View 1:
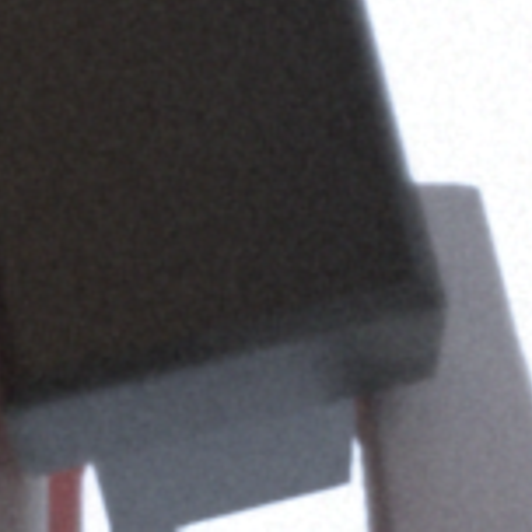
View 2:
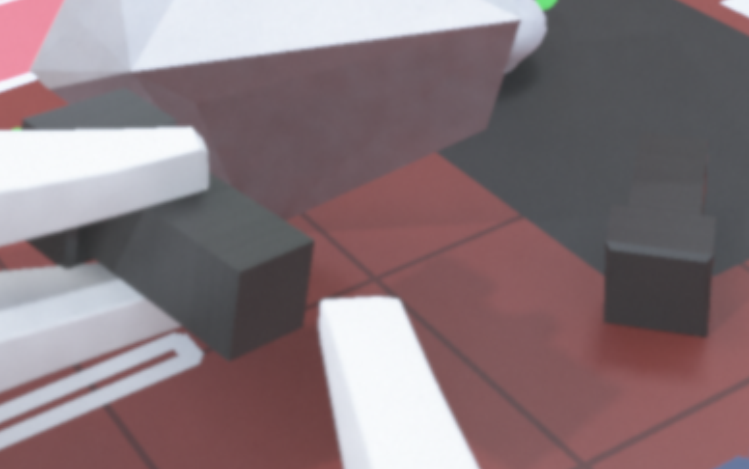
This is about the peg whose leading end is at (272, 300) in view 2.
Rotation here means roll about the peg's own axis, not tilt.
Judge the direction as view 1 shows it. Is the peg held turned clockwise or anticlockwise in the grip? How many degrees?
10° anticlockwise

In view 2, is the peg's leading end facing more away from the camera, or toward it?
toward
